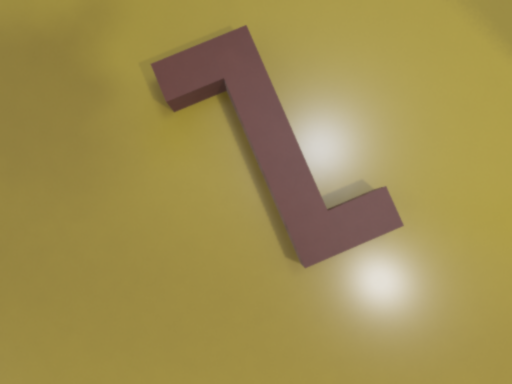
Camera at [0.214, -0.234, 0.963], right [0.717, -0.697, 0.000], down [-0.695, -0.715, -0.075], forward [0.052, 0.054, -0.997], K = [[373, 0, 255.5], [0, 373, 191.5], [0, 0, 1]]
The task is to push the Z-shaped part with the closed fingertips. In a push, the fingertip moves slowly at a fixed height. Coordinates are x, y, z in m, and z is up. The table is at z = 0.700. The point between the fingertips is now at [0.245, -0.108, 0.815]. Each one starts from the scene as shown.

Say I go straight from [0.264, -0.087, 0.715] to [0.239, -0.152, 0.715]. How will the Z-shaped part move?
It slides, and turns counterclockwise by about 10° (seen from above).

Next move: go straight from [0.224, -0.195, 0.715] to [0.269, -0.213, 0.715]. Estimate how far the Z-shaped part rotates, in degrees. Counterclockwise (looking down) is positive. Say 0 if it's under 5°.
0

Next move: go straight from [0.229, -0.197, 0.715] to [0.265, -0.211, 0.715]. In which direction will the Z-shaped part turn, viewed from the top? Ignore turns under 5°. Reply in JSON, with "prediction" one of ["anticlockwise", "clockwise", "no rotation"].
{"prediction": "no rotation"}

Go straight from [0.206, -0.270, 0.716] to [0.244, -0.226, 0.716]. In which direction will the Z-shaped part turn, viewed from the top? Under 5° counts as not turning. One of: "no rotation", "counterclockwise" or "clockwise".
counterclockwise

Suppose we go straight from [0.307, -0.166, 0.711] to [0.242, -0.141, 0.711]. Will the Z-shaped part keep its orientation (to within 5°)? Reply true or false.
false

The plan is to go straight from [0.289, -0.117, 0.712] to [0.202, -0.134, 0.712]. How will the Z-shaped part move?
It slides, and turns counterclockwise by about 25° (seen from above).

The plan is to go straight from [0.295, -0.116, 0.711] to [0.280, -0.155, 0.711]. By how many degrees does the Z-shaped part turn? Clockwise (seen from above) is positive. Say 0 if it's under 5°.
0

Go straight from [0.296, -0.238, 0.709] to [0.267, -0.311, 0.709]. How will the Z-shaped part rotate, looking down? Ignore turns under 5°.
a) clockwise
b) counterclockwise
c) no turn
a

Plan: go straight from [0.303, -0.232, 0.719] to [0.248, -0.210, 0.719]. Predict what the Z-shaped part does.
It slides, and turns clockwise by about 10° (seen from above).

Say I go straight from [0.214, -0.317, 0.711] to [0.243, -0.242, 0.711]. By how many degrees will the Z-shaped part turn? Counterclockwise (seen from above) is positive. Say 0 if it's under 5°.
0

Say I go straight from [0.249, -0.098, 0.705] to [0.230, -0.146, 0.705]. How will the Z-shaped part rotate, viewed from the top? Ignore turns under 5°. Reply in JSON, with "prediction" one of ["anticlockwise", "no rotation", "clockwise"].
{"prediction": "anticlockwise"}
